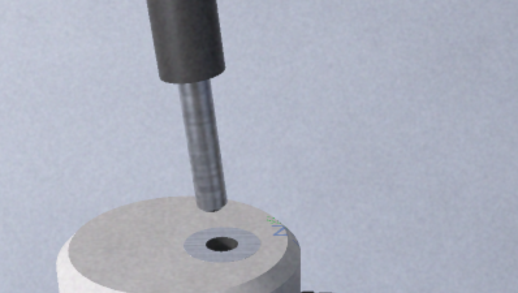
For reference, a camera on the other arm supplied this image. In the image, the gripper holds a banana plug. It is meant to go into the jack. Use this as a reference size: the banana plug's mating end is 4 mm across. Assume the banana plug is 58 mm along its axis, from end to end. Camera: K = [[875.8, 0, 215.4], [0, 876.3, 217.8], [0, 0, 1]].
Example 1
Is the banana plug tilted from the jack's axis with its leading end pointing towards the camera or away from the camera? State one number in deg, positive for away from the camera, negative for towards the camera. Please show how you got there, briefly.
Leading end at (212,207)
20 mm back along its center line: (189,55)
If it were straight, that would be at (206,53)
The difference has a component of 1.3 px towards the camera
At about 2.22 px/mm, that's 1.3 / 2.22 = 0.6 mm
Its back end leans asin(0.6 / 20) = 2° that way, so its leading end points away from the camera
So: 2

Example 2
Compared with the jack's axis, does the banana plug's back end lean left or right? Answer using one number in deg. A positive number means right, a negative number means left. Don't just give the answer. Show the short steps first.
Leading end at (212,207)
20 mm back along its center line: (189,55)
If it were straight, that would be at (206,53)
The difference has a component of 17.0 px left
At about 8.51 px/mm, that's 17.0 / 8.51 = 2.0 mm
Its back end leans asin(2.0 / 20) = 6° that way, so its leading end points right
So: -6

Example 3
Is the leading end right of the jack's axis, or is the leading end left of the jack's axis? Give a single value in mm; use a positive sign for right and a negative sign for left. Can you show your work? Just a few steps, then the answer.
Leading end at (212,207), jack at (221,244)
Gap along the axis ≈ 6.9 mm
Pushed straight in, it lands at (214,255)
Its miss has a component of 7.8 px left
Scale that way ≈ 7.54 px/mm
Offset = 7.8 / 7.54 = 1.0 mm
So: -1.0

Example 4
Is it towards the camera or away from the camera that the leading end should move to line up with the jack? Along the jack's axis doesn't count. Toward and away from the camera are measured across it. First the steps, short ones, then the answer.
Leading end at (212,207), jack at (221,244)
Gap along the axis ≈ 6.9 mm
Pushed straight in, it lands at (214,255)
Its miss has a component of 10.6 px towards the camera
Scale that way ≈ 3.49 px/mm
Offset = 10.6 / 3.49 = 3.0 mm
So: away

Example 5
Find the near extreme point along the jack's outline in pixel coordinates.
(222,251)

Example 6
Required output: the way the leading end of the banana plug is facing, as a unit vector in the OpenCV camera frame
[0.13, 0.88, 0.45]

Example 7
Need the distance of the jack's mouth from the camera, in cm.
11.8 cm

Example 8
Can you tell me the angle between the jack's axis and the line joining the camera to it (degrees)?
63

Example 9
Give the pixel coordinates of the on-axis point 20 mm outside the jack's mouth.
(217,101)

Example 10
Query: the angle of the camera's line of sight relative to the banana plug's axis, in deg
64

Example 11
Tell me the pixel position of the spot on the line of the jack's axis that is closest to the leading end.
(220,197)
